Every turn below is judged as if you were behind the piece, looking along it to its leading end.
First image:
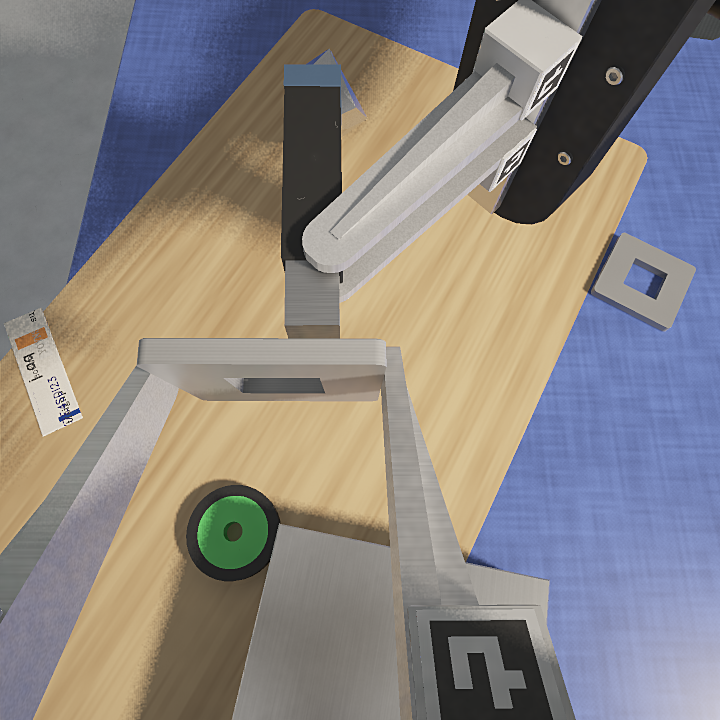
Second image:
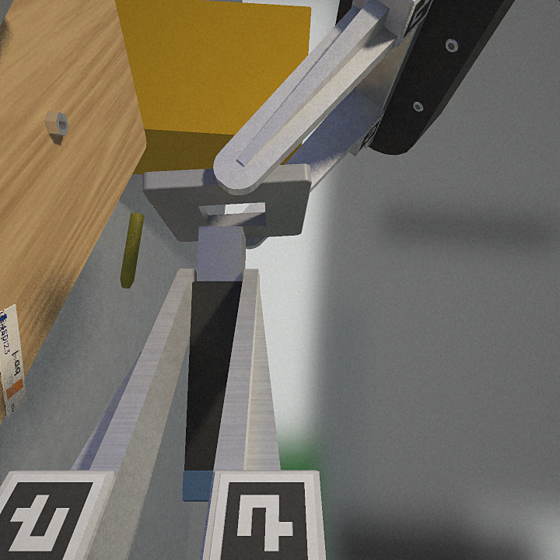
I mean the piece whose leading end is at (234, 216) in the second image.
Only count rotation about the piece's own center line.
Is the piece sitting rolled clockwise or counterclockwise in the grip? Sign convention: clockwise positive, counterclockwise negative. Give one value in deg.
0
